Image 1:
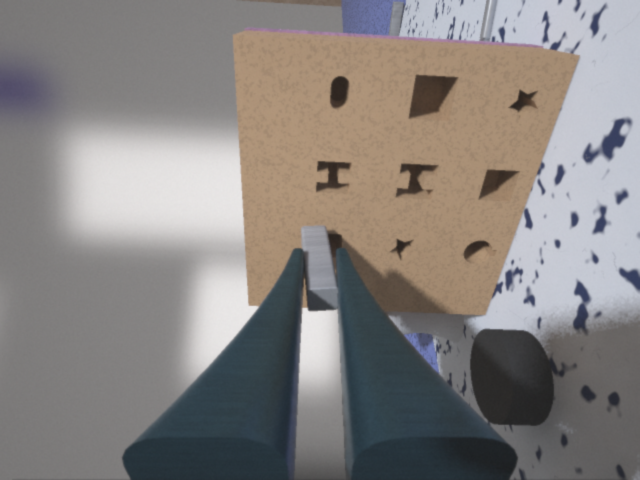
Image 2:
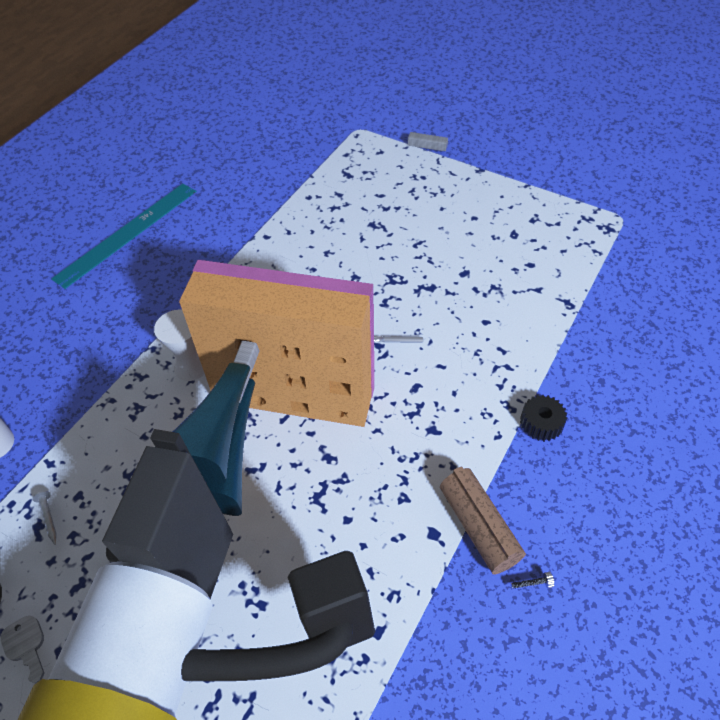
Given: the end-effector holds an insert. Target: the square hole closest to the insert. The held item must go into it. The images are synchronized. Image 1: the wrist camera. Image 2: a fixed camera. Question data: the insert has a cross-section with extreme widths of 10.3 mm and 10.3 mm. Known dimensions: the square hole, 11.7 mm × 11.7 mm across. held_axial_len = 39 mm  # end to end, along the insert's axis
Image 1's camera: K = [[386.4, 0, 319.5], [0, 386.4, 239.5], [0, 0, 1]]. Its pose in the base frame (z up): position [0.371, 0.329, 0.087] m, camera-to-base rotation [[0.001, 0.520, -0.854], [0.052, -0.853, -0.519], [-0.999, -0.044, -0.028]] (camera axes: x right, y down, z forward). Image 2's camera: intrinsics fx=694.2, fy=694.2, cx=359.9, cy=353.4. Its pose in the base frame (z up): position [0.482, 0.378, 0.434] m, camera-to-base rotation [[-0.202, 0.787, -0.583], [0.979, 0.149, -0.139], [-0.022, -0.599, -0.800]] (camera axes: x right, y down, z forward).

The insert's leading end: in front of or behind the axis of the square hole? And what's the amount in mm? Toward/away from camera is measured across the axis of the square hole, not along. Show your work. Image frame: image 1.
Image 1: tip at [313, 236], square hole at [328, 245]
Image 2: tip at [250, 345], square hole at [243, 345]
Let g be the gap along the axis, d the offset away from image 1's camera, and s the offset to the right in image 1
s ≈ -6.1 mm
In image 1 it looks -4.2 mm out along the axis: 0.53 g + 0.85 d + 0.03 s = -4.2
In image 2 it looks -1.4 mm out along the axis: 0.83 g + 0.23 d + 0.5 s = -1.4
Solving: g = 4.0 mm, d = -7.2 mm
=> in front, 7.2 mm
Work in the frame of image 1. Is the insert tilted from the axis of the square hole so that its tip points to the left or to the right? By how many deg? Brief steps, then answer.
Tip at [313, 236]
30 mm back along its center line: [320, 283]
If it were straight, that would be at [312, 280]
The difference has a component of 7.8 px to the right
At about 2.89 px/mm, that's 7.8 / 2.89 = 2.7 mm
Its rear end leans asin(2.7 / 30) = 5° that way, so its tip points to the left
=> left, 5 degrees
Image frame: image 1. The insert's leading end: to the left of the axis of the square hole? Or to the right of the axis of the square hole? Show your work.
Tip at [313, 236], square hole at [328, 245]
Gap along the axis ≈ 4.0 mm
Pushed straight in, it lands at [313, 231]
Its miss has a component of 14.3 px to the left
Scale that way ≈ 2.35 px/mm
Offset = 14.3 / 2.35 = 6.1 mm
=> left
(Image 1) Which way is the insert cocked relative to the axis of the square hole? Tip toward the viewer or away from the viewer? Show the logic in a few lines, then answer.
If it were straight, the insert would be seen about 31° from end-on
It's seen about 34° from end-on
Its rear end leans 34 - 31 = 3° away from the viewer, so its tip points toward the viewer
=> toward
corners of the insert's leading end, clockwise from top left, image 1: [300, 225], [326, 224], [326, 245], [301, 246]
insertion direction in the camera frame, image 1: [0.00, -0.52, 0.85]
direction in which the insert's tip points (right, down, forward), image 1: [-0.09, -0.56, 0.83]
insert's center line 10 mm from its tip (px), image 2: [245, 358]
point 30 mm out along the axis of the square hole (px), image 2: [229, 382]
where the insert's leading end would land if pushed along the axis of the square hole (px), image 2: [252, 340]
